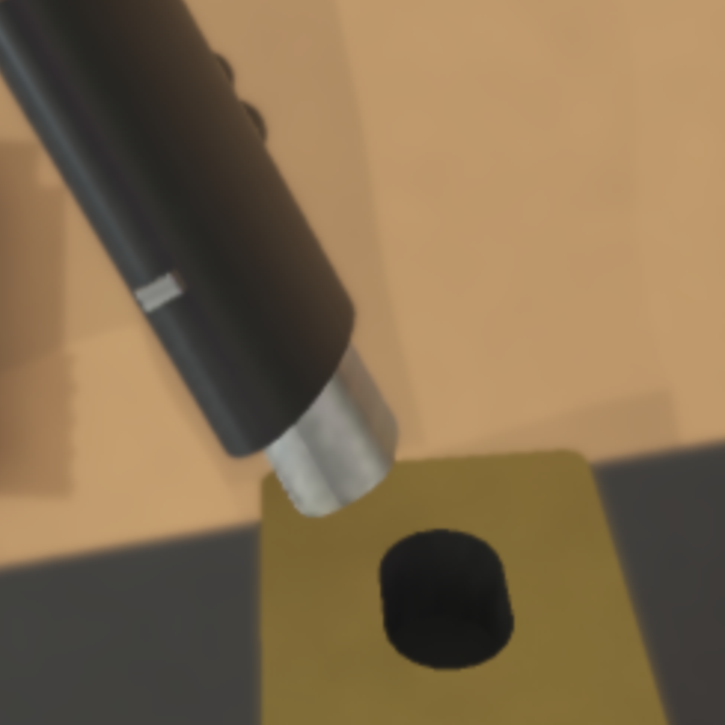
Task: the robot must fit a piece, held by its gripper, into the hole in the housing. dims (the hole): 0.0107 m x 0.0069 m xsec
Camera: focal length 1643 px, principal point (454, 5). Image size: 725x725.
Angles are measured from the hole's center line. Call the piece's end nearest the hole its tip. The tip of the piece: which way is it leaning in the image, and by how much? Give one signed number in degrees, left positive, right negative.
-28.5°
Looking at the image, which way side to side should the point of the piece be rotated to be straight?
Left
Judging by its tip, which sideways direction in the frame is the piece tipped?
Right
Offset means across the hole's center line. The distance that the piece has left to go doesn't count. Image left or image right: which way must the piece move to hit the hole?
Image right
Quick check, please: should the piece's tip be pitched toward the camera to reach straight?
No
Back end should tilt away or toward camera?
toward
